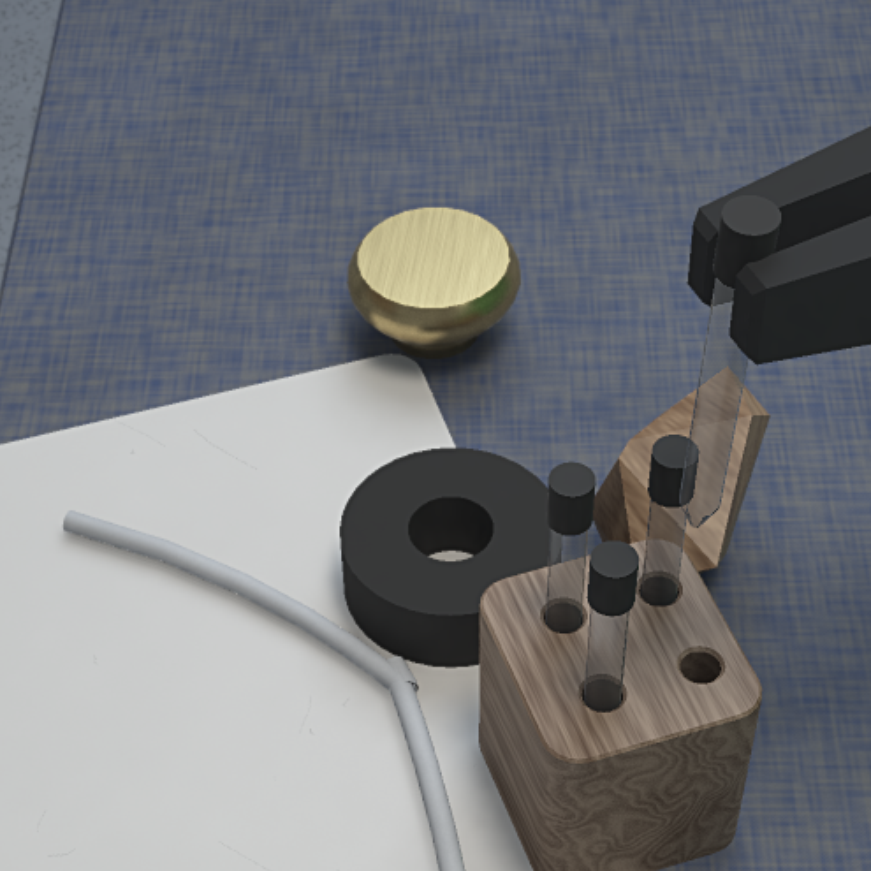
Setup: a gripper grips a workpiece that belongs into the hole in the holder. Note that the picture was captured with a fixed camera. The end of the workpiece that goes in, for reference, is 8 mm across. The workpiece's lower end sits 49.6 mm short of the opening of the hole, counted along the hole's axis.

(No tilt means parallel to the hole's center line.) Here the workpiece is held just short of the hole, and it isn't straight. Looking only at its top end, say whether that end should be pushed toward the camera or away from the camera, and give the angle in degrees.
Away from the camera, 2.2°
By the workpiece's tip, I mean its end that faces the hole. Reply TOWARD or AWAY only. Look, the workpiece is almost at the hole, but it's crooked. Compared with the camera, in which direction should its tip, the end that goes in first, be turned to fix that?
TOWARD
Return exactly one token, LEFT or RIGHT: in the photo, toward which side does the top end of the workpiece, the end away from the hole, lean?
RIGHT
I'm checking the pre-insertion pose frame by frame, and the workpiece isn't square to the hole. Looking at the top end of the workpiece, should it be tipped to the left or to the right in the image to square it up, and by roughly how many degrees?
To the left, about 1.6°
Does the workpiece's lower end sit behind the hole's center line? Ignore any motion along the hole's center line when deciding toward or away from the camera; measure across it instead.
No
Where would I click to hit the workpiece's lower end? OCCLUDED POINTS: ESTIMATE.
(695, 523)
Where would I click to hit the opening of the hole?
(700, 665)
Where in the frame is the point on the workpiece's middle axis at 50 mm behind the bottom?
(727, 344)
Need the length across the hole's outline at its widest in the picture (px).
41 px
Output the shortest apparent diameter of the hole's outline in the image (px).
32 px
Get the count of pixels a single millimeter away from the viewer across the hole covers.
3.6
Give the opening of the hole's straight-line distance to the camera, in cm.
43.3 cm
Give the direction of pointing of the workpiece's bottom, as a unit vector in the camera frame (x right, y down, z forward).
[0.04, 0.59, 0.81]
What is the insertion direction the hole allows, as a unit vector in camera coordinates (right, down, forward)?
[0.06, 0.62, 0.78]
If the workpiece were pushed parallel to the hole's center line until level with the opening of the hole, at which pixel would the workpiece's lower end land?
(674, 675)
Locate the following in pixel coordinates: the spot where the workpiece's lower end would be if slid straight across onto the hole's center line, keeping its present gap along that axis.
(724, 512)
